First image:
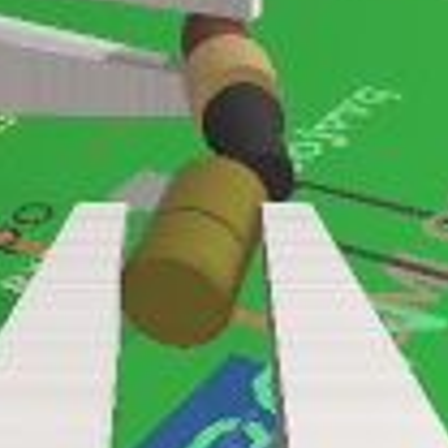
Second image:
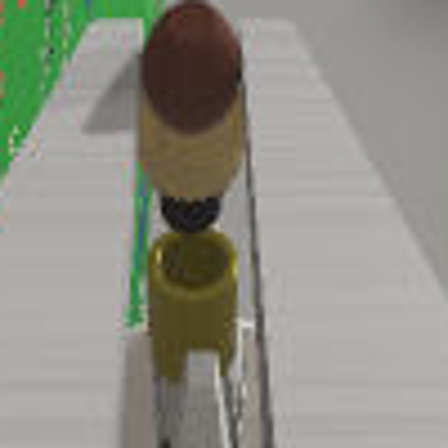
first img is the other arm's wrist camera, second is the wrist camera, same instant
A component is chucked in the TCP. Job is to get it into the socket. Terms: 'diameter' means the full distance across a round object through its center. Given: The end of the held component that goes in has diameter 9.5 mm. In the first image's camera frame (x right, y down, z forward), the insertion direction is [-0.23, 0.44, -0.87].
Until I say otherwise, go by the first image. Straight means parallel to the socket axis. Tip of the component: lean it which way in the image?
Left
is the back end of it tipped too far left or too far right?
left
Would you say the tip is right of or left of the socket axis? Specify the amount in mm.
right, 4.6 mm
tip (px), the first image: (262, 181)
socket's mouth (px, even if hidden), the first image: (218, 201)
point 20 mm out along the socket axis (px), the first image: (247, 136)
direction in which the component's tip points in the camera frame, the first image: [0.12, 0.45, -0.88]
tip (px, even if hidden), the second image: (190, 204)
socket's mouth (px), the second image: (192, 260)
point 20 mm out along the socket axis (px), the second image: (192, 174)
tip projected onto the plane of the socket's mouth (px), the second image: (190, 234)
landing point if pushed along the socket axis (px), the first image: (252, 207)
